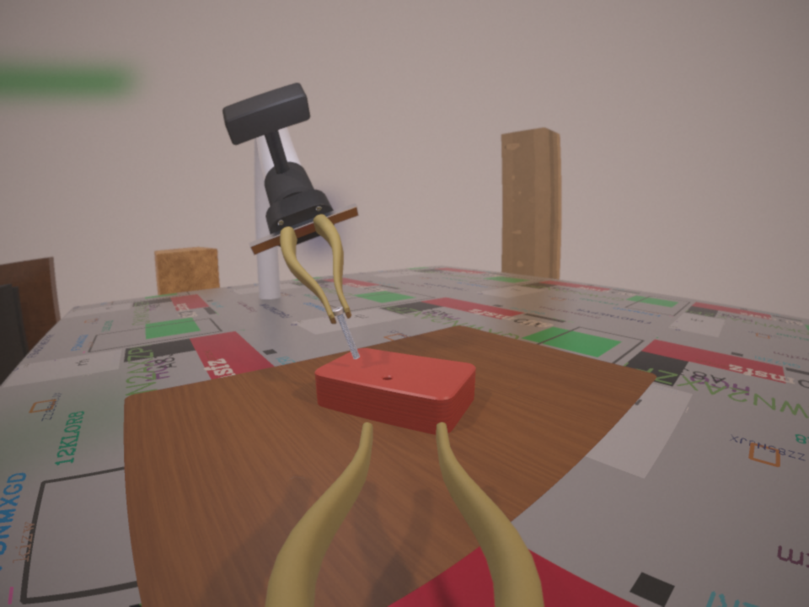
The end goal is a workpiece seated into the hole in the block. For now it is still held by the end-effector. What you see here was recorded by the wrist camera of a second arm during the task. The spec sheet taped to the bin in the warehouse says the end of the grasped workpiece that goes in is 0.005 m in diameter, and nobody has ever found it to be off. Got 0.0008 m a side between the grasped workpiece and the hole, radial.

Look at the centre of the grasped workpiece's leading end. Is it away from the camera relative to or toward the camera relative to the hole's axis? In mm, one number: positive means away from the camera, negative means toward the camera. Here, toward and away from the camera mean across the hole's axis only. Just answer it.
+19.2
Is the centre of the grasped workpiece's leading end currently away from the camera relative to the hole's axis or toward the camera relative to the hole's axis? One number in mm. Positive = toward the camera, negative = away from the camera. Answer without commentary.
-19.2
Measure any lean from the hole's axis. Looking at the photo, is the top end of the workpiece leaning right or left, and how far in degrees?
Left, 18°
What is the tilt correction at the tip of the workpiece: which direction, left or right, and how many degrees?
Left, 18°
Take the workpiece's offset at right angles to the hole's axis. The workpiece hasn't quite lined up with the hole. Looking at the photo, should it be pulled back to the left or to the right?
It should be pulled back to the right.
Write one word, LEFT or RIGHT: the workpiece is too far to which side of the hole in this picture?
LEFT
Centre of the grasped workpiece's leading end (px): (356, 357)
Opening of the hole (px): (387, 377)
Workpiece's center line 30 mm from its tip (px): (341, 319)
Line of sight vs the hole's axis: 68°
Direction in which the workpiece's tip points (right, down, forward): [0.31, 0.91, 0.27]
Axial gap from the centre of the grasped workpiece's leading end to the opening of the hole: 7.9 mm
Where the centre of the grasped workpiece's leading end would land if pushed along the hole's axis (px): (357, 368)
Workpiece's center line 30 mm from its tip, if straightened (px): (355, 316)
